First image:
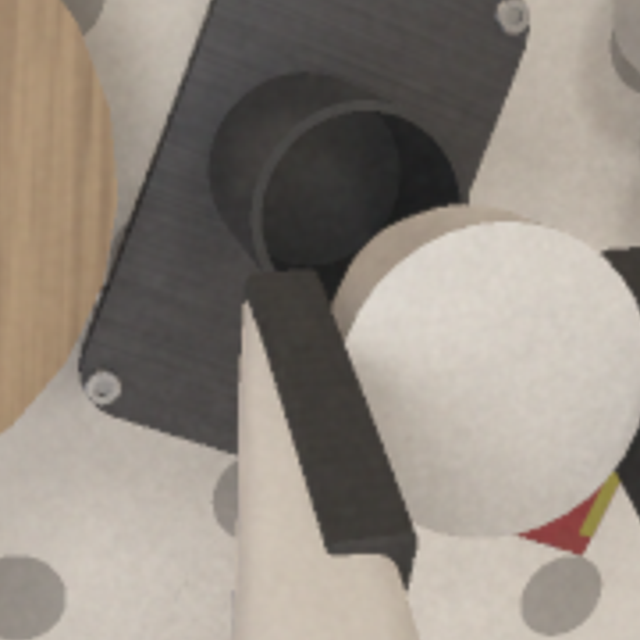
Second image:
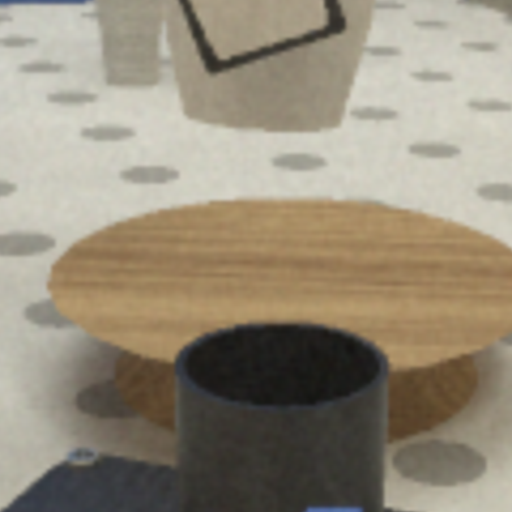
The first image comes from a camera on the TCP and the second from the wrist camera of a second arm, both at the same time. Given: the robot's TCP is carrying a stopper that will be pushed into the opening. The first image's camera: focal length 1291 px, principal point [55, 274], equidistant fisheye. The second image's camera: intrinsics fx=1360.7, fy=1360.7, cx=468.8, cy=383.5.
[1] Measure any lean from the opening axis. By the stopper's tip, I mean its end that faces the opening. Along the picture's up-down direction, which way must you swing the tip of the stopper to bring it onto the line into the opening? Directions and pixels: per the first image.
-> Upward

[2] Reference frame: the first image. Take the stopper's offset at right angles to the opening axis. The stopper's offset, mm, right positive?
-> -2.2 mm

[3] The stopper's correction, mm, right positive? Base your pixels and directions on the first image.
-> 2.2 mm

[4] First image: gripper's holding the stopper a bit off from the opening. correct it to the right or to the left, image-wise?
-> to the right

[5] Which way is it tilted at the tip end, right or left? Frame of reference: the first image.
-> right

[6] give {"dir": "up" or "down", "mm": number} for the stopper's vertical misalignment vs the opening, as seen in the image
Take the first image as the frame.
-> {"dir": "down", "mm": 3.2}

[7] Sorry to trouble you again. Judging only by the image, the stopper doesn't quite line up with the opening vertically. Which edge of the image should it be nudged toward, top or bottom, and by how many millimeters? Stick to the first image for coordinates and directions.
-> Top, 3.2 mm
